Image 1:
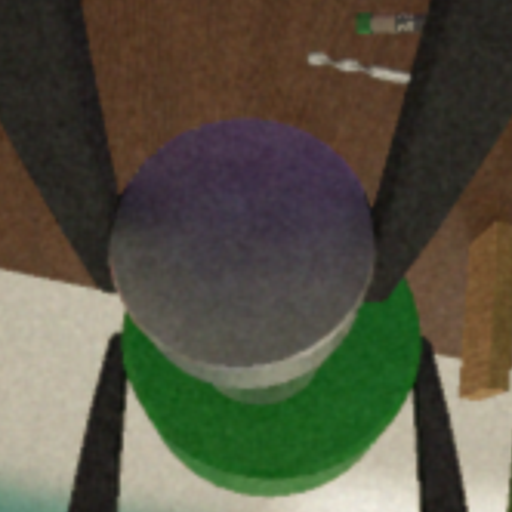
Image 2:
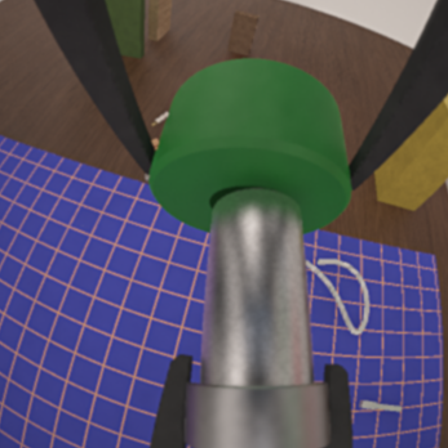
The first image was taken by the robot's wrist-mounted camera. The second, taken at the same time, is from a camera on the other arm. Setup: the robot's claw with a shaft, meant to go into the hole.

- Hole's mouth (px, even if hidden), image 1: [269, 326]
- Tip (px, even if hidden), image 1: [260, 342]
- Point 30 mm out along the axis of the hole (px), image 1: [273, 267]
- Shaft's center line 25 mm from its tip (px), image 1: [255, 315]
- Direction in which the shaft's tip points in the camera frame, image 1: [0.01, 0.28, 0.96]
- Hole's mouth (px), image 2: [250, 206]
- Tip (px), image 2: [256, 210]
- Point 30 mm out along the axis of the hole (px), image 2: [243, 298]
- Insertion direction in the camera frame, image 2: [0.04, -0.84, 0.54]
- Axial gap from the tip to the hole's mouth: 4 mm
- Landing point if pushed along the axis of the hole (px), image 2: [257, 199]
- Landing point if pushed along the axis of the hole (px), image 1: [259, 348]
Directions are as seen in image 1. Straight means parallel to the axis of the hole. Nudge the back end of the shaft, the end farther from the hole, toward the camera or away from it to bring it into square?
Away from it
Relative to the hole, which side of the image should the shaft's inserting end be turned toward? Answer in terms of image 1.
Left
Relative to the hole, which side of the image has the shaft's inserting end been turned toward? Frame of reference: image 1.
Right
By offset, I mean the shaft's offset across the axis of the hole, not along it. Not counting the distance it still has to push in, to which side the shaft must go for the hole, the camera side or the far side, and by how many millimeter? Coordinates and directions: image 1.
To the far side, 5 mm.
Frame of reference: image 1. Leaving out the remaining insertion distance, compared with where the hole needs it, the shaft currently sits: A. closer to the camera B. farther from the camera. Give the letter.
A
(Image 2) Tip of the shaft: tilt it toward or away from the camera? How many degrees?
Toward, 8.3°
